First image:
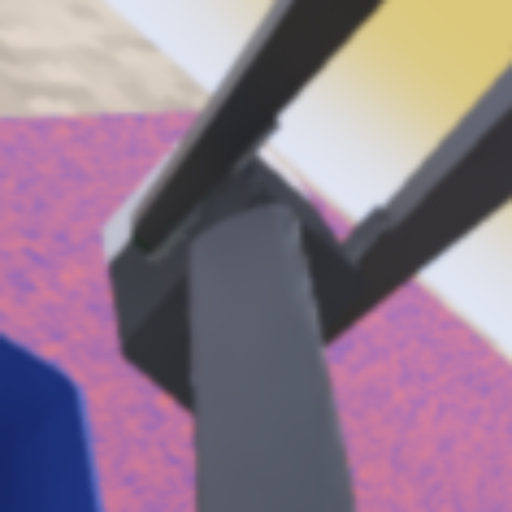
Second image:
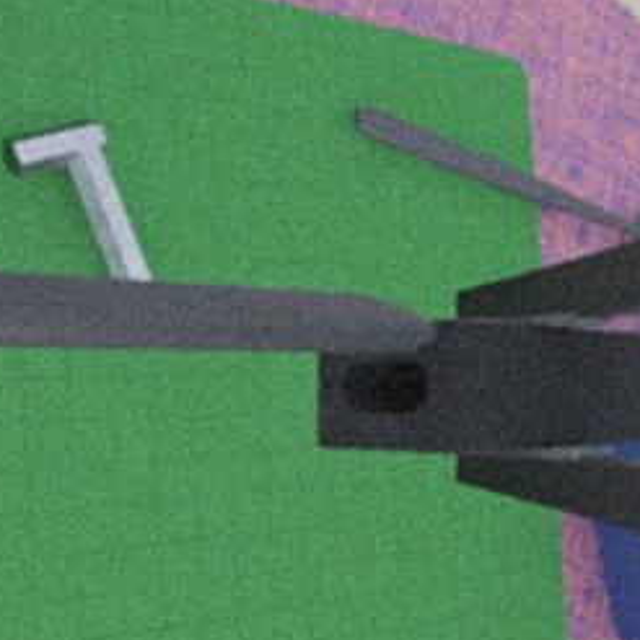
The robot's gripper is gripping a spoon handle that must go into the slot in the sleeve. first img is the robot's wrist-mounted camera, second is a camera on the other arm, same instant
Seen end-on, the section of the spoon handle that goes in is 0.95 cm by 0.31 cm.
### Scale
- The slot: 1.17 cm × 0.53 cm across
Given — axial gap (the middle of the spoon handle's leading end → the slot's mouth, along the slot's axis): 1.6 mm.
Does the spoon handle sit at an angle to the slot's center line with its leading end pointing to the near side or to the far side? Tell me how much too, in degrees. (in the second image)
Near side, 5°
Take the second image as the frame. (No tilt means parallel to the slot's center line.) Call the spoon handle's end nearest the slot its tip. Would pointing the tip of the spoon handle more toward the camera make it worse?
Yes
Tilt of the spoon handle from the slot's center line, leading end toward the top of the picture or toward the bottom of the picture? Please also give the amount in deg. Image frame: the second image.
Up, 1°
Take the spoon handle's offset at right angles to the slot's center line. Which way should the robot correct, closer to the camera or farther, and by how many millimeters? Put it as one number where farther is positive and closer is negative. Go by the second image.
+6 mm
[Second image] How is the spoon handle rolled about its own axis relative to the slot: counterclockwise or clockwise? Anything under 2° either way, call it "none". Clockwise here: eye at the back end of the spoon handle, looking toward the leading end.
Clockwise
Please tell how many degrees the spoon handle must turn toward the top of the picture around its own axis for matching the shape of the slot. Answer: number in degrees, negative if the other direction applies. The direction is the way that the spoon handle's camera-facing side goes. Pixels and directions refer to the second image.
24
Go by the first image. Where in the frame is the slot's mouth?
(243, 316)
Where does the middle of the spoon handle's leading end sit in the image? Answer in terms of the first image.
(240, 225)
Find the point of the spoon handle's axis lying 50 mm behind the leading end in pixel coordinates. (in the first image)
(265, 431)
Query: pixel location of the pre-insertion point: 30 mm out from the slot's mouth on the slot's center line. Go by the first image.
(280, 409)
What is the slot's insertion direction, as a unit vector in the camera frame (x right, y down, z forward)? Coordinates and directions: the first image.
[-0.06, -0.26, 0.96]
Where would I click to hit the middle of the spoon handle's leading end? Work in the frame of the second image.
(416, 324)
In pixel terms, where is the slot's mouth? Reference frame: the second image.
(383, 386)
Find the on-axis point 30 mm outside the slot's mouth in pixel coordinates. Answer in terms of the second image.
(108, 386)
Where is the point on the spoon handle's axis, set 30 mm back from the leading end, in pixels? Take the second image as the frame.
(114, 312)
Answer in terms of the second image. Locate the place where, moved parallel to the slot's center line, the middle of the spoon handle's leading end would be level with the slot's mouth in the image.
(428, 325)
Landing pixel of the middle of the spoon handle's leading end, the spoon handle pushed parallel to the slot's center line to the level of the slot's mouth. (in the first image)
(238, 222)
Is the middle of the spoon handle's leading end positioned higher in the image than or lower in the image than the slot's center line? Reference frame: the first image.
Higher
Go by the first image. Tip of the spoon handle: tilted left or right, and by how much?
Right by 3°
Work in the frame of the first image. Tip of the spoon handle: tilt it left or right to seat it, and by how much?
Left by 3°
